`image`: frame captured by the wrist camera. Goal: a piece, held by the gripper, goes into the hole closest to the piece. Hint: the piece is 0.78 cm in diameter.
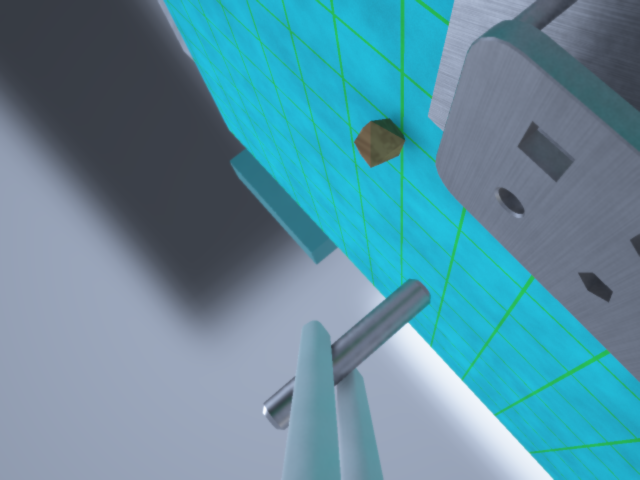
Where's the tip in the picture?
(423, 287)
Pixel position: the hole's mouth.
(509, 202)
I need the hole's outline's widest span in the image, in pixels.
34
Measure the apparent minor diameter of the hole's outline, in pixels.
15
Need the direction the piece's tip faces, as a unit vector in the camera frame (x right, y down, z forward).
[0.77, -0.63, 0.15]
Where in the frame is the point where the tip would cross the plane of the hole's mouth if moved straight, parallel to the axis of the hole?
(512, 210)
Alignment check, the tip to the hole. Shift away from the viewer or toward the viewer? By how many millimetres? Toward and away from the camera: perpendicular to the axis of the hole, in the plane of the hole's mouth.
1.8 mm toward
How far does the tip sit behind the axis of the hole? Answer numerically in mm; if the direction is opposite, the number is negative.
1.8
